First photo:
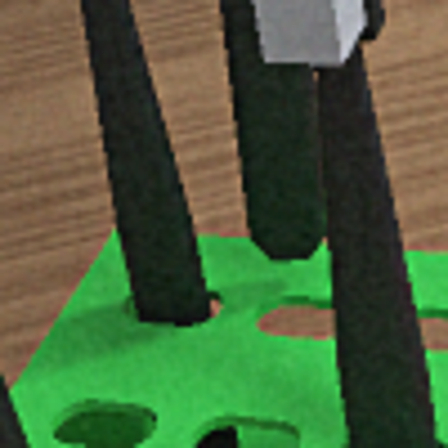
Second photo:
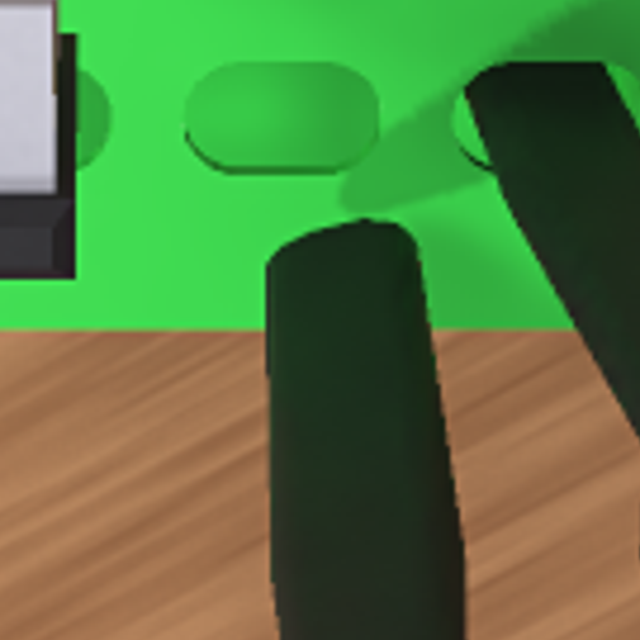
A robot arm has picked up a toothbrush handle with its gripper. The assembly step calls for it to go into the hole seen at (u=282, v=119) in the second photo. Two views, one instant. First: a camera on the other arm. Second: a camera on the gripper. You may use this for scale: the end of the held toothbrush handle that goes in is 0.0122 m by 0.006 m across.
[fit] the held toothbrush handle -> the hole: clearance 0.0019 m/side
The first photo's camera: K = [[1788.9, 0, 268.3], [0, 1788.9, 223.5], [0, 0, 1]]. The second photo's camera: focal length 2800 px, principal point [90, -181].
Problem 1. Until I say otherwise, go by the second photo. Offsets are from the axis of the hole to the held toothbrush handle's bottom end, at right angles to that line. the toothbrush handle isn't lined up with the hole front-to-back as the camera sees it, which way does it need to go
forward, toward the camera
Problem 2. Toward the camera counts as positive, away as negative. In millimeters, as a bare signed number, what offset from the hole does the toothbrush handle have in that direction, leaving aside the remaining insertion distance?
-9.5
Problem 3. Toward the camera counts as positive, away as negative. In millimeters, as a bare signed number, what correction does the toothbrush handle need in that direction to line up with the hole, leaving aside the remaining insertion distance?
9.5
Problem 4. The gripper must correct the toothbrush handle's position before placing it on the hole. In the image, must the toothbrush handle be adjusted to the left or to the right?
To the left
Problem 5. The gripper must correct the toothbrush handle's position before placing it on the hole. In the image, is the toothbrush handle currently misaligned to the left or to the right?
To the right
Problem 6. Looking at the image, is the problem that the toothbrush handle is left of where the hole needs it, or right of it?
It's right of it.
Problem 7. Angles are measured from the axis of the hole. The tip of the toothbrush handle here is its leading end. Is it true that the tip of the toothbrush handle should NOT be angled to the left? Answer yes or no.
no
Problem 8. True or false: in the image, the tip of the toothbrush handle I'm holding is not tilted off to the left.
True
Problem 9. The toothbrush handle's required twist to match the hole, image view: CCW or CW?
CW
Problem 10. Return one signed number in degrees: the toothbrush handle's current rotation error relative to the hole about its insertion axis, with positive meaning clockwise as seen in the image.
-17
